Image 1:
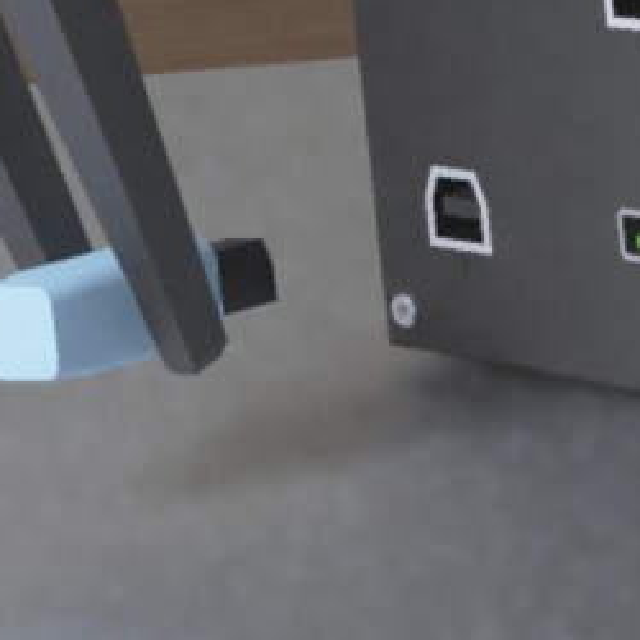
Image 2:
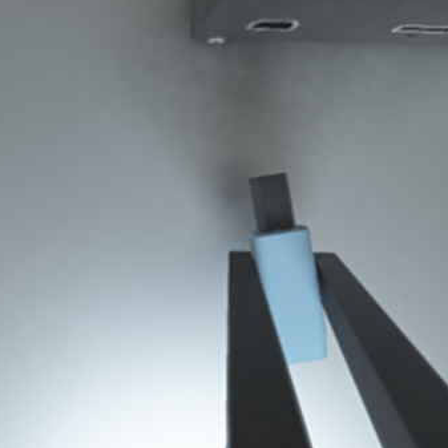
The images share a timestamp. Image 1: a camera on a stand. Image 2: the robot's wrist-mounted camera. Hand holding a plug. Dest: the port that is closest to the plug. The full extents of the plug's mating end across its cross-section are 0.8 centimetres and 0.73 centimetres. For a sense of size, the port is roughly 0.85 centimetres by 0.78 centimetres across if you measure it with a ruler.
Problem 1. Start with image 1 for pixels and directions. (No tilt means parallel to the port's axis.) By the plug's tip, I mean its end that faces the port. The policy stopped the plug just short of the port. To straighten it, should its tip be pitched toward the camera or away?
Its tip should be pitched toward the camera.

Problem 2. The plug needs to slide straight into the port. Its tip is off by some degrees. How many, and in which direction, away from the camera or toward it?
11 degrees, away from the camera.

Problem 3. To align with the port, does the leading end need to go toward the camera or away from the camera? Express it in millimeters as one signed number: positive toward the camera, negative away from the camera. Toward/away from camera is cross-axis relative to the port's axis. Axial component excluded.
0.5

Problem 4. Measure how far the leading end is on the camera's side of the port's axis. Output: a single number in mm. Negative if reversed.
-0.5

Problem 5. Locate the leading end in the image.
(249, 269)

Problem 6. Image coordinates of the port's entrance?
(457, 209)

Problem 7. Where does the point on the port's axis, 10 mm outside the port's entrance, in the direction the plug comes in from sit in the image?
(395, 227)

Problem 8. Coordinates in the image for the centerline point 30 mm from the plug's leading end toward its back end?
(78, 316)

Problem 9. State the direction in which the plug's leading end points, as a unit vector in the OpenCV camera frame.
[0.70, -0.13, 0.70]

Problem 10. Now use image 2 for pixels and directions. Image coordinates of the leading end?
(268, 175)

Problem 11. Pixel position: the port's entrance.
(273, 25)

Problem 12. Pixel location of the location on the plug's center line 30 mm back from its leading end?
(291, 311)

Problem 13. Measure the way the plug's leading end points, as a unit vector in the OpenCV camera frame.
[-0.16, -0.99, 0.02]

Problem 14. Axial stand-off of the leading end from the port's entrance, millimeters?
32.5 mm

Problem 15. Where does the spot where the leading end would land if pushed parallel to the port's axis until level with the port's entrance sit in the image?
(271, 24)

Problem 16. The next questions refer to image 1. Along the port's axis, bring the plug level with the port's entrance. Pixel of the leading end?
(453, 207)

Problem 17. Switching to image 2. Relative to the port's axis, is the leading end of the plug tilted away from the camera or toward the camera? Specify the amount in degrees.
away, 2 degrees

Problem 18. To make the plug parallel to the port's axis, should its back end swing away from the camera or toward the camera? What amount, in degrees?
away, 2 degrees
